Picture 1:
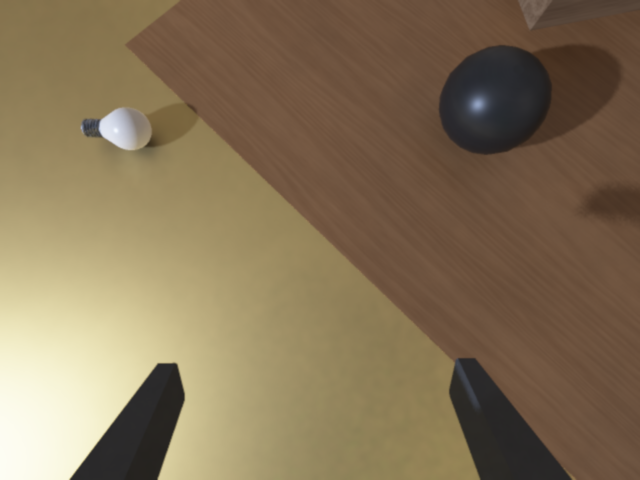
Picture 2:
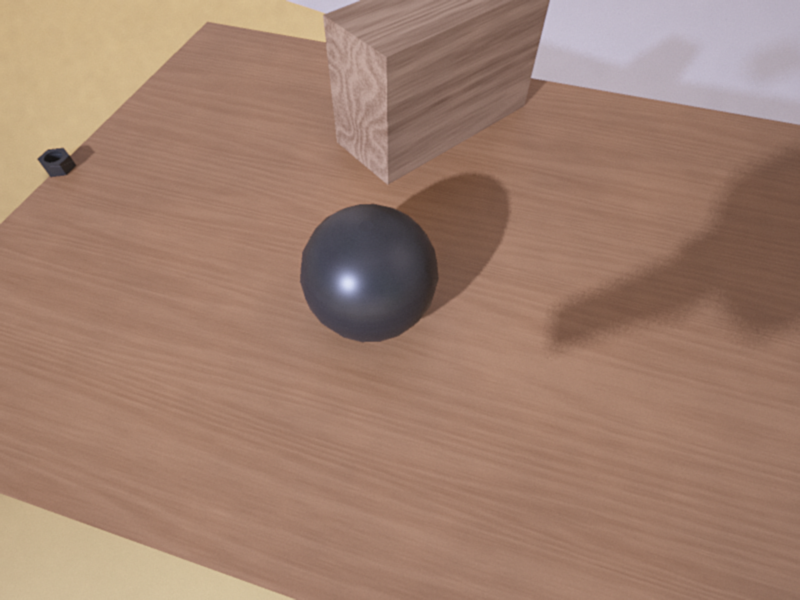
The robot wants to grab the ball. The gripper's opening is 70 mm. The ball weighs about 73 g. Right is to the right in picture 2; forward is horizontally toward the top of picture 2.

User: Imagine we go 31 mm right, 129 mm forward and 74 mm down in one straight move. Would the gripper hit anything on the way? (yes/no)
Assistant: no
